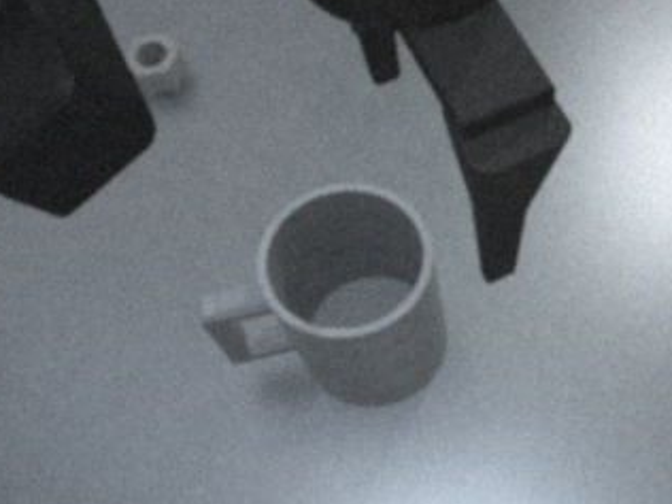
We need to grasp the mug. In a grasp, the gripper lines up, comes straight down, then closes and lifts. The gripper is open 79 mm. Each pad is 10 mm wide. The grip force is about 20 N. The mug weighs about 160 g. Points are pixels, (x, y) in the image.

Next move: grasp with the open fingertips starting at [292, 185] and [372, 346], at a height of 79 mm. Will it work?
No
